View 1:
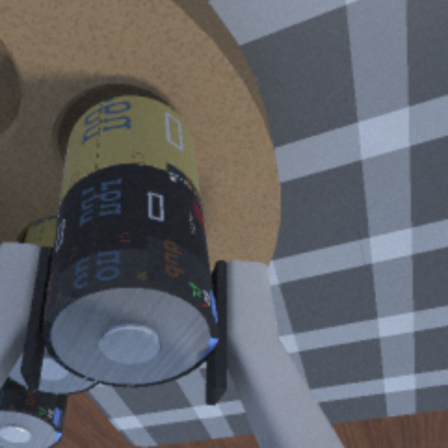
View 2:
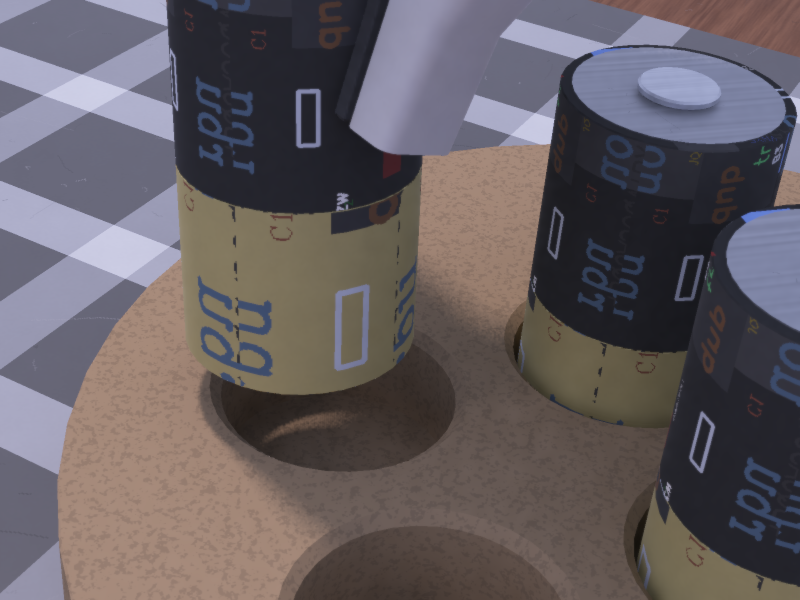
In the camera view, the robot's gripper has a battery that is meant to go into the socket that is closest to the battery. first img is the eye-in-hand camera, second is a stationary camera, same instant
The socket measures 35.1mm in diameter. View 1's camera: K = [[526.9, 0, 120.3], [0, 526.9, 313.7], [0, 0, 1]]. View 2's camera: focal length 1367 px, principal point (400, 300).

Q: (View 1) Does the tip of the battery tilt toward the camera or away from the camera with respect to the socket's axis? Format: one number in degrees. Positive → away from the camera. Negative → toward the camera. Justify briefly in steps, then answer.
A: Tip at (130, 155)
50 mm back along its center line: (130, 297)
If it were straight, that would be at (115, 297)
The difference has a component of 1.1 px toward the camera
At about 3.31 px/mm, that's 1.1 / 3.31 = 0.3 mm
Its back end leans asin(0.3 / 50) = 0° that way
So: 0
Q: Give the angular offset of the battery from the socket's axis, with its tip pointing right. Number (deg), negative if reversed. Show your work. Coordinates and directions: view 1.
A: Tip at (130, 155)
50 mm back along its center line: (130, 297)
If it were straight, that would be at (115, 297)
The difference has a component of 14.6 px right
At about 4.97 px/mm, that's 14.6 / 4.97 = 2.9 mm
Its back end leans asin(2.9 / 50) = 3° that way, so its tip points left
So: -3
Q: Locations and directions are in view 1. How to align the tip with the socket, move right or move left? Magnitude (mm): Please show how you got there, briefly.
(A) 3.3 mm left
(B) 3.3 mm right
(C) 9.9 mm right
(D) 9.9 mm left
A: Tip at (130, 155), socket at (118, 150)
Gap along the axis ≈ 9.7 mm
Pushed straight in, it lands at (132, 135)
Its miss has a component of 11.9 px right
Scale that way ≈ 3.61 px/mm
Offset = 11.9 / 3.61 = 3.3 mm
So: A
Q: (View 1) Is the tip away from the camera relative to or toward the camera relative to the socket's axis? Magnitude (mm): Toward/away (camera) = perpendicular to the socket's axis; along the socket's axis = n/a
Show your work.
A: View 1: tip at (130, 155), socket at (118, 150)
View 2: tip at (300, 329), socket at (339, 384)
Let g be the gap along the axis, d the offset away from view 1's camera, and s the offset to the right in view 1
s ≈ 3.3 mm
In view 1 it looks 0.9 mm out along the axis: 0.54 g + 0.84 d - 0.02 s = 0.9
In view 2 it looks 7.6 mm out along the axis: 0.78 g + 0.33 d + 0.53 s = 7.6
Solving: g = 9.6 mm, d = -5.0 mm
So: 5.0 mm toward
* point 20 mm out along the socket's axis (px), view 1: (113, 194)
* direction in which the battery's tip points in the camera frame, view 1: [0.01, -0.77, 0.64]
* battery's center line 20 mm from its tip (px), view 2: (299, 207)
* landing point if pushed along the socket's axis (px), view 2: (298, 382)
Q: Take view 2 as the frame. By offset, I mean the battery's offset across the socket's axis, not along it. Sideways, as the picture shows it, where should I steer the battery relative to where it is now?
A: Further right
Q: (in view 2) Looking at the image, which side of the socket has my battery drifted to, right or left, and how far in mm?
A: Left, 6.1 mm
